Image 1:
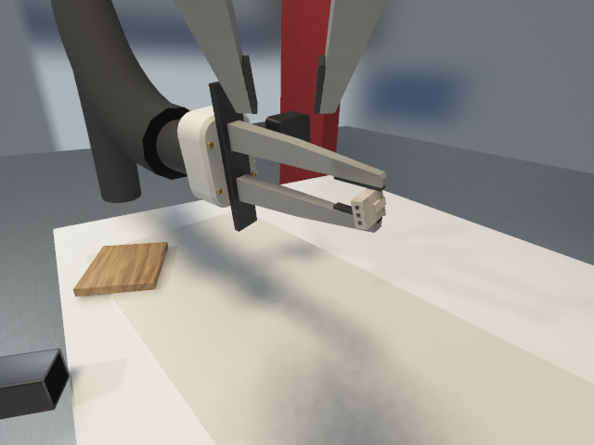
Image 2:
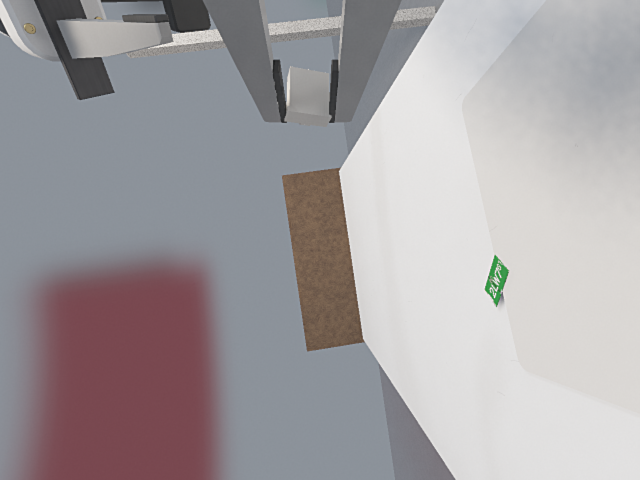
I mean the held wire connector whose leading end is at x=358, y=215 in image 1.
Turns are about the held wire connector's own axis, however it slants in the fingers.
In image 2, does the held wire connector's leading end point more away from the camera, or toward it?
away
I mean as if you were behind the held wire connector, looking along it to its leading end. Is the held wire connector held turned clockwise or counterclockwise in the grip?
clockwise
